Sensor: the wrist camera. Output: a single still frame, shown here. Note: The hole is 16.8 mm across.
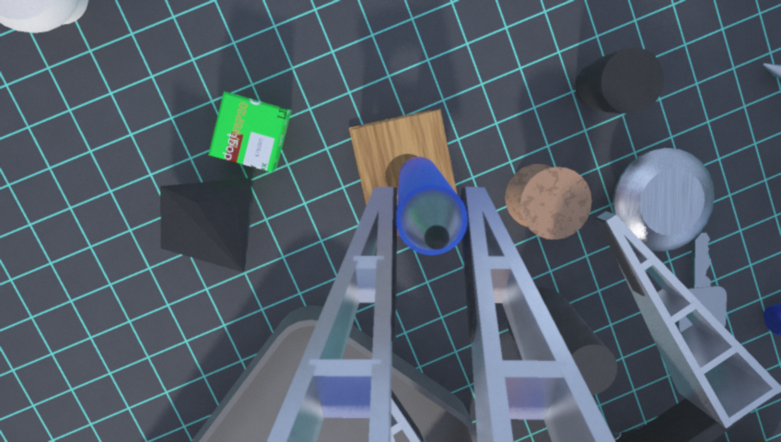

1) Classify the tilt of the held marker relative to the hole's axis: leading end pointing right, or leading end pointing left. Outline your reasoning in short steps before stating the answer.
Leading end at (418, 175)
50 mm back along its center line: (423, 191)
If it were straight, that would be at (444, 193)
The difference has a component of 20.8 px left
At about 3.68 px/mm, that's 20.8 / 3.68 = 5.7 mm
Its tail end leans asin(5.7 / 50) = 7° that way, so its leading end points right
Answer: right

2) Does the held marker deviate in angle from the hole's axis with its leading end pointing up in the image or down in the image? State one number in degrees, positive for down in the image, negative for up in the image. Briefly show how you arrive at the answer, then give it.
Leading end at (418, 175)
50 mm back along its center line: (423, 191)
If it were straight, that would be at (444, 193)
The difference has a component of 1.7 px up in the image
At about 3.69 px/mm, that's 1.7 / 3.69 = 0.5 mm
Its tail end leans asin(0.5 / 50) = 1° that way, so its leading end points down in the image
Answer: 1

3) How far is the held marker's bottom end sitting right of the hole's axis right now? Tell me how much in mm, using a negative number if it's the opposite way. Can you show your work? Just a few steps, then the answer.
Leading end at (418, 175), hole at (407, 176)
Gap along the axis ≈ 18.4 mm
Pushed straight in, it lands at (412, 171)
Its miss has a component of 4.8 px right
Scale that way ≈ 2.62 px/mm
Offset = 4.8 / 2.62 = 1.8 mm
Answer: 1.8

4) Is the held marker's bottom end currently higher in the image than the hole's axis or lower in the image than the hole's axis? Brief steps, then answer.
Leading end at (418, 175), hole at (407, 176)
Gap along the axis ≈ 18.4 mm
Pushed straight in, it lands at (412, 171)
Its miss has a component of 4.6 px up in the image
Scale that way ≈ 2.64 px/mm
Offset = 4.6 / 2.64 = 1.7 mm
Answer: higher
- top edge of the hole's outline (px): (407, 153)
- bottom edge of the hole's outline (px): (407, 198)
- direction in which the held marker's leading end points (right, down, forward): [0.02, -0.16, 0.99]
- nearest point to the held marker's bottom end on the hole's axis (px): (413, 180)
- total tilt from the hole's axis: 7°
